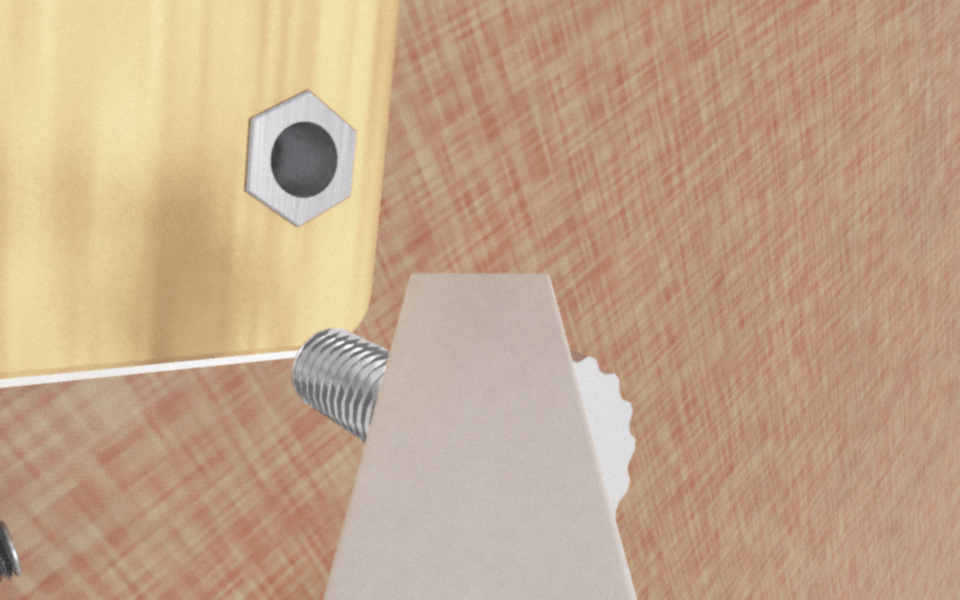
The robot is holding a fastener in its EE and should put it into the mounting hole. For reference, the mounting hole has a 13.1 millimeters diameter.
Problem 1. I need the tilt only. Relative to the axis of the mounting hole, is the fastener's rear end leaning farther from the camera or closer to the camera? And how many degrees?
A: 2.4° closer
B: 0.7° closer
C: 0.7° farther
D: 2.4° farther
A
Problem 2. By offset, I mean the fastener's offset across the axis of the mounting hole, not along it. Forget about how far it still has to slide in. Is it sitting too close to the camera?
Yes
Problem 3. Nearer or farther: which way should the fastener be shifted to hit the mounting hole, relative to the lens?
Farther
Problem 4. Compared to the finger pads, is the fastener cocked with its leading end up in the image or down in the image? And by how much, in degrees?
1.7° down
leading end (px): (327, 366)
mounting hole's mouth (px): (305, 160)
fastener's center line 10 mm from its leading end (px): (364, 388)
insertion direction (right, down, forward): [-0.66, -0.23, 0.71]
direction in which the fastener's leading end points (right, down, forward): [-0.63, -0.23, 0.74]
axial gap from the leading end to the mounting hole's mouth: 31 mm
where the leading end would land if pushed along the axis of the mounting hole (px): (229, 313)
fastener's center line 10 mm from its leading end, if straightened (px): (367, 388)
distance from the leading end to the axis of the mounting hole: 29 mm
